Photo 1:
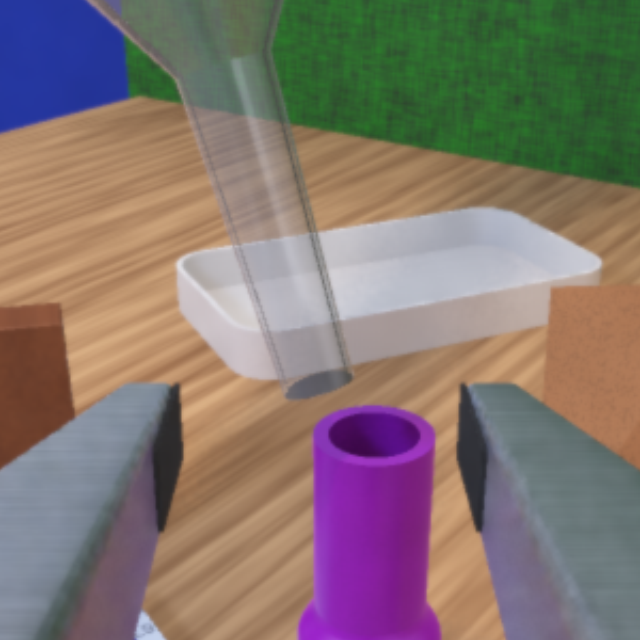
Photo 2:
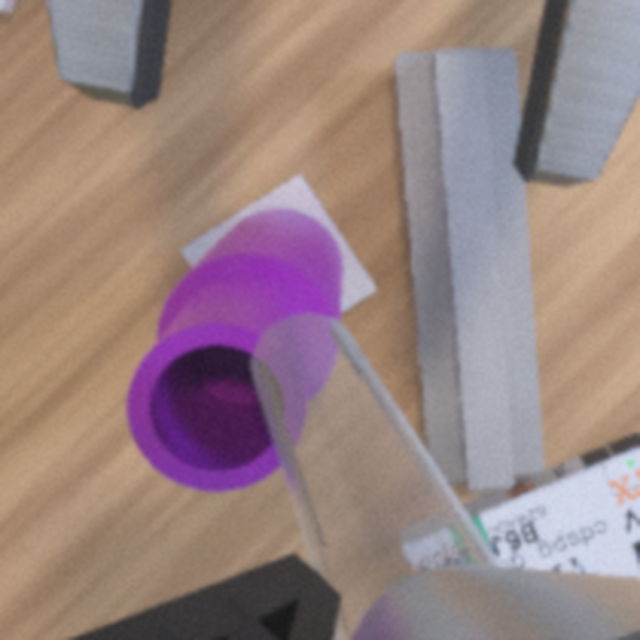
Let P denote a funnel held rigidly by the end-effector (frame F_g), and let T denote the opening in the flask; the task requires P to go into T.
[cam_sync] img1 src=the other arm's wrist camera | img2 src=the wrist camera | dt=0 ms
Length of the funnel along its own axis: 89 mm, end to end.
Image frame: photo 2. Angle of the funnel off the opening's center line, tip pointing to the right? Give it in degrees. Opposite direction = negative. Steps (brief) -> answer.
Tip at (304,360)
30 mm back along its center line: (380,520)
If it were straight, that would be at (288,439)
The difference has a component of 88.5 px to the right
At about 12.8 px/mm, that's 88.5 / 12.8 = 6.9 mm
Its rear end leans asin(6.9 / 30) = 13° that way, so its tip points to the left
Answer: -13
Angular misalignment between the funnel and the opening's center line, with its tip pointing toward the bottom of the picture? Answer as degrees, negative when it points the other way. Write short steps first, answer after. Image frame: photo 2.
Tip at (304,360)
30 mm back along its center line: (380,520)
If it were straight, that would be at (288,439)
The difference has a component of 93.0 px toward the bottom of the picture
At about 12.08 px/mm, that's 93.0 / 12.08 = 7.7 mm
Its rear end leans asin(7.7 / 30) = 15° that way, so its tip points toward the top of the picture
Answer: -15
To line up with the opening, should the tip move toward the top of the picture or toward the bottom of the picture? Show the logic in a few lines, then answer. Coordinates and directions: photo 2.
Tip at (304,360), opening at (217,408)
Gap along the axis ≈ 13.6 mm
Pushed straight in, it lands at (309,335)
Its miss has a component of 69.0 px toward the top of the picture
Scale that way ≈ 8.7 px/mm
Offset = 69.0 / 8.7 = 7.9 mm
Answer: down
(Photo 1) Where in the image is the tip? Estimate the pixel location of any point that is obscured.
(319,386)
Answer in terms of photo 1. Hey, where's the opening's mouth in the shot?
(374,434)
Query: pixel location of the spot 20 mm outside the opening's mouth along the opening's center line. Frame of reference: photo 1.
(377,318)
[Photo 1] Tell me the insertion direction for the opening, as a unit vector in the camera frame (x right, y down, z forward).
[0.00, 0.86, 0.50]
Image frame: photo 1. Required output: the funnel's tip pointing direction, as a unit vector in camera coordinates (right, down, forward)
[0.28, 0.91, 0.29]
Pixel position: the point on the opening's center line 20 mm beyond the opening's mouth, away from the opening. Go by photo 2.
(194,458)
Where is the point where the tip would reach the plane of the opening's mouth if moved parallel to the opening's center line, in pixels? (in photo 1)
(319,466)
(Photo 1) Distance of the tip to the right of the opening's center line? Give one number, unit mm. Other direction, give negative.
-8.4
